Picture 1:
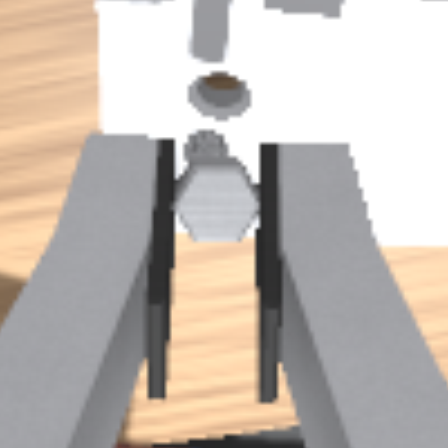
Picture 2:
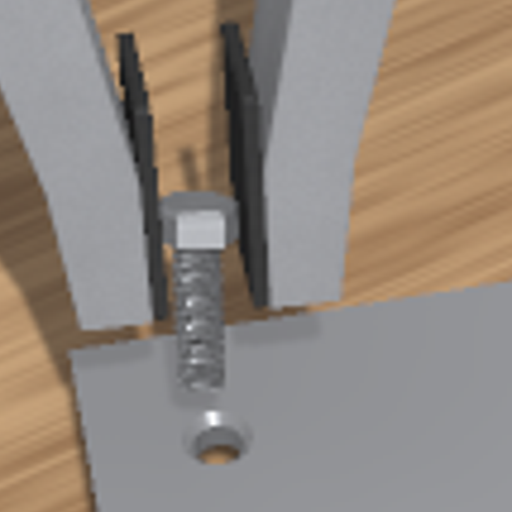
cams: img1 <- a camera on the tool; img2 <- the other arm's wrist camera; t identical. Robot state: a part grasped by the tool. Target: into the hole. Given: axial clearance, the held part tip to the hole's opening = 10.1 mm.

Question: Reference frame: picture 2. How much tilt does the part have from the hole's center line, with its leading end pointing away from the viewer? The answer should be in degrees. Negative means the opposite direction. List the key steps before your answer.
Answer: If it were straight, the part would be seen about 43° from end-on
It's seen about 70° from end-on
Its tail end leans 70 - 43 = 27° away from the viewer, so its leading end points toward the viewer
Answer: -27
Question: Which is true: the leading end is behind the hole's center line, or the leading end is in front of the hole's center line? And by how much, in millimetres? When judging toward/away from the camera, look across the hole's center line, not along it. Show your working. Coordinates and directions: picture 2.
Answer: Picture 2: leading end at (201, 385), hole at (217, 438)
Picture 1: leading end at (206, 149), hole at (220, 96)
Let g be the gap along the axis, d the offset away from picture 2's camera, and s the offset to the right in picture 2
s ≈ -1.1 mm
In picture 2 it looks 6.4 mm out along the axis: 0.66 g + 0.75 d = 6.4
In picture 1 it looks 7.0 mm out along the axis: 0.67 g - 0.75 d = 7.0
Solving: g = 10.1 mm, d = -0.3 mm
Answer: 0.3 mm in front
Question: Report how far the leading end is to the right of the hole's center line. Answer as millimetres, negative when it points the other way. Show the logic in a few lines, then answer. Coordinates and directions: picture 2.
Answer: Leading end at (201, 385), hole at (217, 438)
Gap along the axis ≈ 10.1 mm
Pushed straight in, it lands at (209, 441)
Its miss has a component of 8.5 px to the left
Scale that way ≈ 8.08 px/mm
Offset = 8.5 / 8.08 = 1.1 mm
Answer: -1.1
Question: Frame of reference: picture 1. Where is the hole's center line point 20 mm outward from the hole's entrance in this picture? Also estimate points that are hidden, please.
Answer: (209, 203)
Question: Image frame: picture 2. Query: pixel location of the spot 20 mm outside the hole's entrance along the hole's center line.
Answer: (202, 323)
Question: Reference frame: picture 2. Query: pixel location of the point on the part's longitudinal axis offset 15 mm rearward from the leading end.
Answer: (197, 263)
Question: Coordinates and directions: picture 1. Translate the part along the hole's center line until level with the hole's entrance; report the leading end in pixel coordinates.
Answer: (212, 97)
